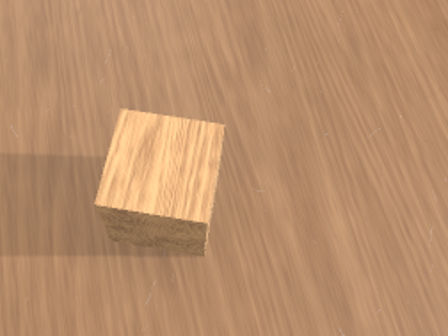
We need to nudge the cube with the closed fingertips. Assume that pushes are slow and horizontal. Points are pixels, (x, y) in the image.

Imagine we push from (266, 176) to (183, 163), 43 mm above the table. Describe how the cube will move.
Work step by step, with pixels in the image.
In the image, it goes mostly left.
The center of mass is at (164, 186). Projected to the push's height, it's at (163, 176).
The push's line passes above the center of mass.
Pushing left, above the center of mass, turns it counterclockwise.
Answer: It slides, and turns counterclockwise by about 20° (seen from above).
